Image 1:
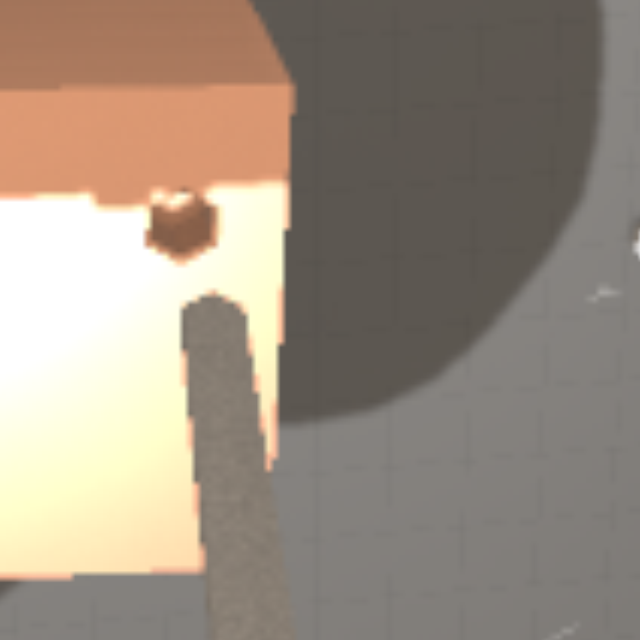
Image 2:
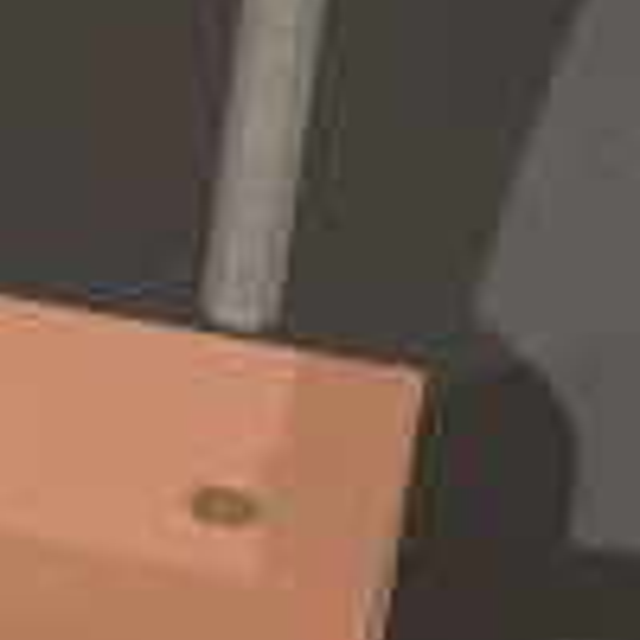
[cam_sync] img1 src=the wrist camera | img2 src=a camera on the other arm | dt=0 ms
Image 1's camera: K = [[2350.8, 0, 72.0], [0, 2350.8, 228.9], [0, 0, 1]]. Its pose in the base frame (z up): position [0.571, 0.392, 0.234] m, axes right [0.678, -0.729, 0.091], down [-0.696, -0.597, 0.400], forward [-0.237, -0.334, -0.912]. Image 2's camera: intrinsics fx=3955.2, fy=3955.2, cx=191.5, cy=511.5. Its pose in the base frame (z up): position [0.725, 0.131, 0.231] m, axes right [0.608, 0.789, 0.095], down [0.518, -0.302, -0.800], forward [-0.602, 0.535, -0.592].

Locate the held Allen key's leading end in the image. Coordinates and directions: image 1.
(212, 321)

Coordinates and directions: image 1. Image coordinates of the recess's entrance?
(182, 226)

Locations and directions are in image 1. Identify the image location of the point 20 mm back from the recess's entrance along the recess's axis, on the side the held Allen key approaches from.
(214, 320)

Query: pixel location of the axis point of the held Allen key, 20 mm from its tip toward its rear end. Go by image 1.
(226, 431)

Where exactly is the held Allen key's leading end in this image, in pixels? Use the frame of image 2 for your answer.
(239, 315)

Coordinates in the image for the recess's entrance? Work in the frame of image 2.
(225, 501)

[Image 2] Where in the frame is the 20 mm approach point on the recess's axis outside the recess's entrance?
(249, 303)

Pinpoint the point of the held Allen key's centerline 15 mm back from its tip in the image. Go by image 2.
(262, 150)

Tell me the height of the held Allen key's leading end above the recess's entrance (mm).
19

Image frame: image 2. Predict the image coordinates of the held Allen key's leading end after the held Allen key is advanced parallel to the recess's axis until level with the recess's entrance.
(216, 500)

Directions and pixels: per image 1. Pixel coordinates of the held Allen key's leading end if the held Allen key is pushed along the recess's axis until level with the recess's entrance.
(183, 233)

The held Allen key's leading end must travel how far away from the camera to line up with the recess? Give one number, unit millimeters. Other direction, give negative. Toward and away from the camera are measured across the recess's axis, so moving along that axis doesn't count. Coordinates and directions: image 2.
0

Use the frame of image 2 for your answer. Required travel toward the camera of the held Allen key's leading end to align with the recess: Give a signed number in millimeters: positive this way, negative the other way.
0

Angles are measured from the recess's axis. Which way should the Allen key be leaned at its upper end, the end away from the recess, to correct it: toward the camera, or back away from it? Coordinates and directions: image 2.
Toward the camera

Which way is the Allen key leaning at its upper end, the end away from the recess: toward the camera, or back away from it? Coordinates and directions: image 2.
Back away from it
